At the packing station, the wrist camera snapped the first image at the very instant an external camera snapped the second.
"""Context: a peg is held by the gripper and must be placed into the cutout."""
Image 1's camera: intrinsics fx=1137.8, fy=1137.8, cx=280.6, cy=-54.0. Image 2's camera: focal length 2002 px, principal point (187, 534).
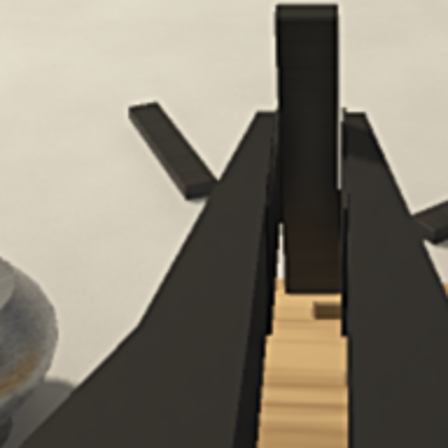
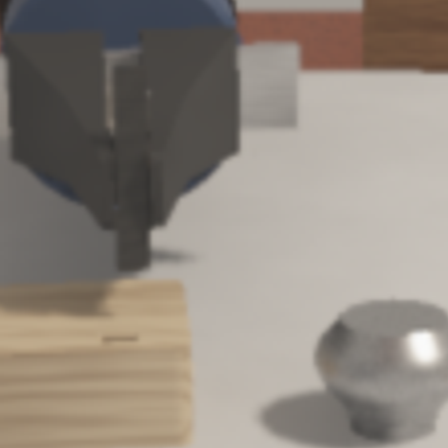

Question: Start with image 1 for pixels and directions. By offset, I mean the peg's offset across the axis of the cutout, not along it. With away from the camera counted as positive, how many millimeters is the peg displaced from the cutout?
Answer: -11.7 mm
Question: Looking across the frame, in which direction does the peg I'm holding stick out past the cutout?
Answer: To the left.
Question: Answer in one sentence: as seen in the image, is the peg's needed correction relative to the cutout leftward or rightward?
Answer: Its needed correction is rightward.
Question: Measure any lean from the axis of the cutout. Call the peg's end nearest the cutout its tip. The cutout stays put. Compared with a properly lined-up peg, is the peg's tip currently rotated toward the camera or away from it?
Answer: The tip is rotated 10° away from the camera.
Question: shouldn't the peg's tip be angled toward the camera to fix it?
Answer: yes
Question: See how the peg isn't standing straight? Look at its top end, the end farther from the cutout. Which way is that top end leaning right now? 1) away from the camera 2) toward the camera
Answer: 2
